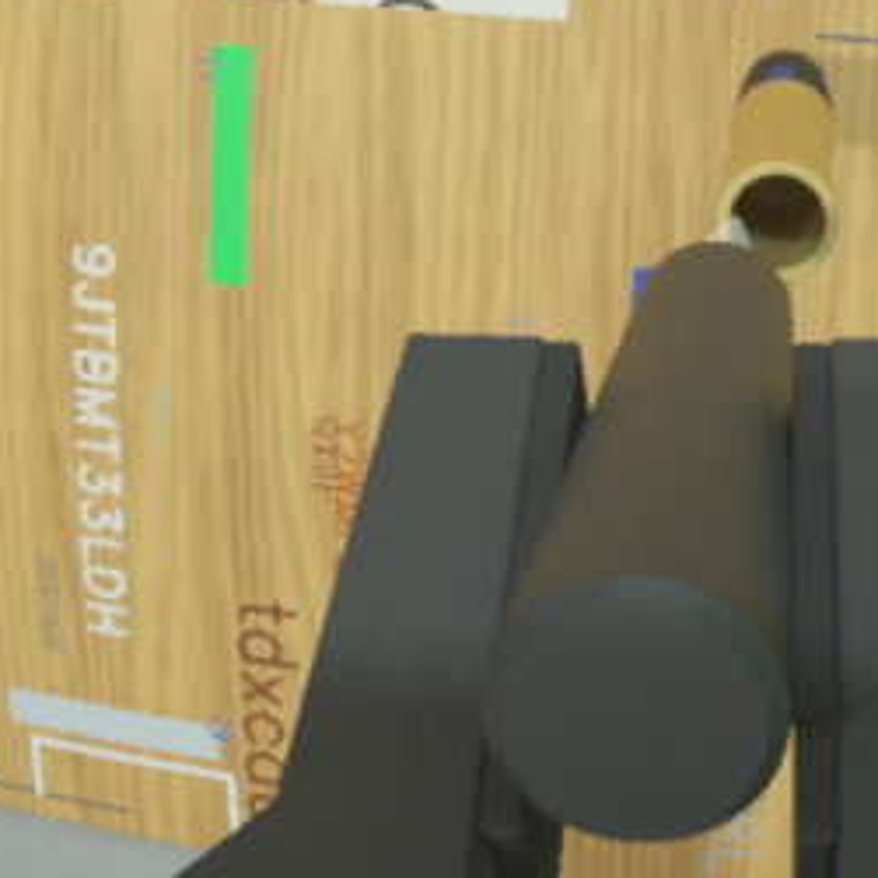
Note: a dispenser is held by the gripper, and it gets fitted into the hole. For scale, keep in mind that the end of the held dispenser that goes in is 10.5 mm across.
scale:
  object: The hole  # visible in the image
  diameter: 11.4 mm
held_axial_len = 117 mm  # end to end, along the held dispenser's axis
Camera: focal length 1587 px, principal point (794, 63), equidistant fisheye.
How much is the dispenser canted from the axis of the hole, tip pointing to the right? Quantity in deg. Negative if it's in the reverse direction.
0

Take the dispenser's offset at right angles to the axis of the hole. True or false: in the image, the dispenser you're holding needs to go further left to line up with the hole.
False

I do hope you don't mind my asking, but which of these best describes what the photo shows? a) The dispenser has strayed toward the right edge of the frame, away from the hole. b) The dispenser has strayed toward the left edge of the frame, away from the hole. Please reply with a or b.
b
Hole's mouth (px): (777, 221)
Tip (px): (733, 226)
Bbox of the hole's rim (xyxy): [728, 173, 826, 269]
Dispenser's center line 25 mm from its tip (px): (723, 273)
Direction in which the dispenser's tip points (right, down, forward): [0.00, -0.08, 1.00]
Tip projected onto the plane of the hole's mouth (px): (733, 223)
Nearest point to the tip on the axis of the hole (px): (777, 224)
